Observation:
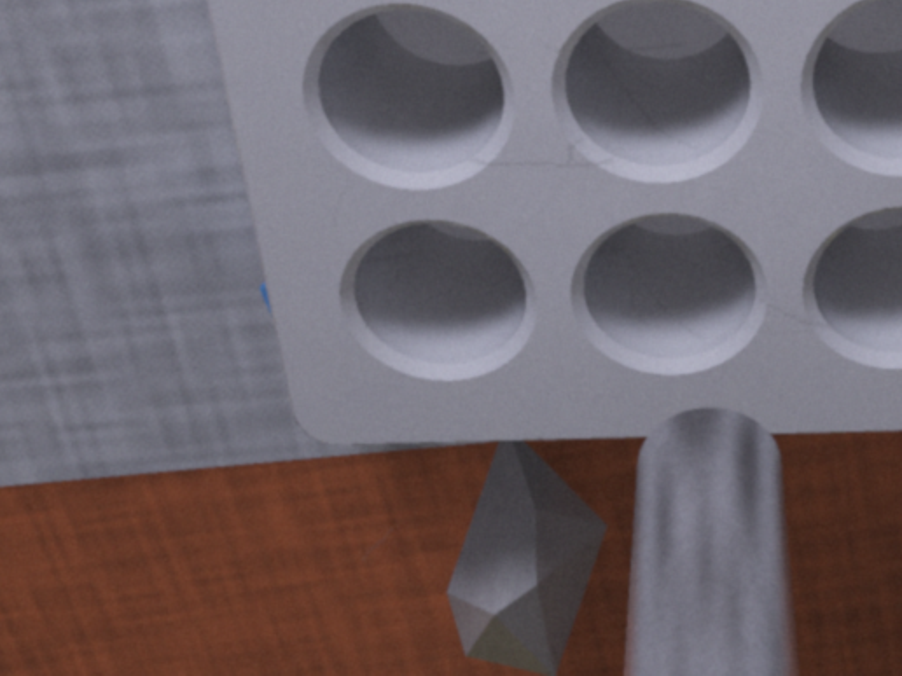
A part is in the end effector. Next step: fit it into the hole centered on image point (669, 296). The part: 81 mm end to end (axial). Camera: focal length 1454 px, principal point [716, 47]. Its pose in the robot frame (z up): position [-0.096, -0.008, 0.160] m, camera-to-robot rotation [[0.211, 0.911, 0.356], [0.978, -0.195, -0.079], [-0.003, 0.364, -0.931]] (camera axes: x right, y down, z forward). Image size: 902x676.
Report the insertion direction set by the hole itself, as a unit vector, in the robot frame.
[-0.09, 0.02, -1.00]
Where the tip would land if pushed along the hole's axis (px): [710, 381]
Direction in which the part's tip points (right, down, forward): [-0.01, -0.36, 0.93]
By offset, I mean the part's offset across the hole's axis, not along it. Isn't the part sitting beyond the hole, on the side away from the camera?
Yes
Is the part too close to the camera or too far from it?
Too far
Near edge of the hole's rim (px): [670, 223]
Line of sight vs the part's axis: 37°
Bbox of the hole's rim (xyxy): [582, 223, 755, 365]
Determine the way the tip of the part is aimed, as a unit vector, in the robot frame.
[0.00, -0.01, -1.00]
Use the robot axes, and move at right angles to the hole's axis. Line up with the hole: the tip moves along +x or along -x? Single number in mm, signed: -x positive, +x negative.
12
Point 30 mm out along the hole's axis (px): [659, 493]
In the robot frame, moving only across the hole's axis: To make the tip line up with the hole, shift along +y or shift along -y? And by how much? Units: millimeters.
-y, 2 mm
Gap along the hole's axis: 13 mm
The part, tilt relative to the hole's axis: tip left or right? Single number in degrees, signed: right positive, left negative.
0
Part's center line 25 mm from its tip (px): [711, 640]
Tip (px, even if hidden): [709, 464]
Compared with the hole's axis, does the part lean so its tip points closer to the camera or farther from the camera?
Farther
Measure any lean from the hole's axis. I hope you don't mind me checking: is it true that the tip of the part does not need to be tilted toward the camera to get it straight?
No
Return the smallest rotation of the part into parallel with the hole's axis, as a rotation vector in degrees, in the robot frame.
[2, 5, 0]
